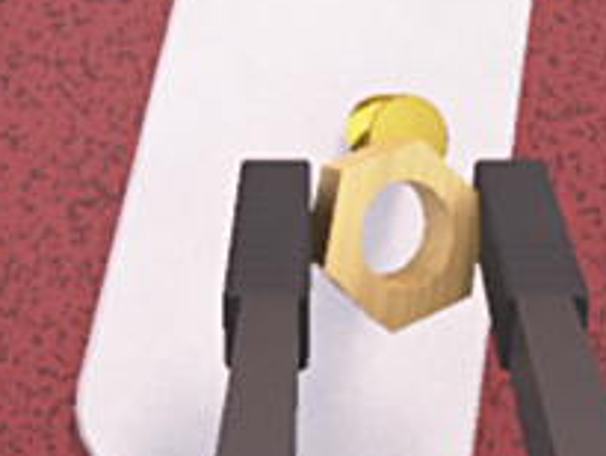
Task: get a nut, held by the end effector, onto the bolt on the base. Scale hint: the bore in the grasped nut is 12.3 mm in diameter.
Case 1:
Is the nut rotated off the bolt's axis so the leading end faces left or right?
left
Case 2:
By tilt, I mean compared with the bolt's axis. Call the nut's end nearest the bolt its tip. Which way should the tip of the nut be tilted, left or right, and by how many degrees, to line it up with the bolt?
Right, 8 degrees
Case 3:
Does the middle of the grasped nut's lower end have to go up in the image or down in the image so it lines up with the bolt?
up
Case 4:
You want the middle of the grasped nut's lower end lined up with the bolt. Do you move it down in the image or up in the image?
up
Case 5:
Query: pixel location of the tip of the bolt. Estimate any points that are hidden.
(409, 137)
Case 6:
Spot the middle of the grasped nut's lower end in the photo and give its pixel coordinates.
(380, 222)
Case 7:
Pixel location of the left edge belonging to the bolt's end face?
(368, 138)
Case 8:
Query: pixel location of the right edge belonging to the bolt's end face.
(449, 137)
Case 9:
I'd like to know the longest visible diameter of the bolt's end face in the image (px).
88 px
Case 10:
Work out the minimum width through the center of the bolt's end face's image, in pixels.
80 px
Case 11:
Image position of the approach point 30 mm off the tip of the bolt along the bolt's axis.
(467, 151)
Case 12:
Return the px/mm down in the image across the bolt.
7.6
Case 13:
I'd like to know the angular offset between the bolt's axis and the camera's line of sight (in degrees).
12°
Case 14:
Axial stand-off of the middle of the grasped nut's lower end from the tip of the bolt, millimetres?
Can't tell exactly from nearly end-on: roughly 0 to 7 mm. A look from the side would help.
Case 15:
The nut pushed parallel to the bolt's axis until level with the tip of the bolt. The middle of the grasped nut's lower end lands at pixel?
(376, 219)
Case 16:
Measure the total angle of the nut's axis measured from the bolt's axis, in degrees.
8°
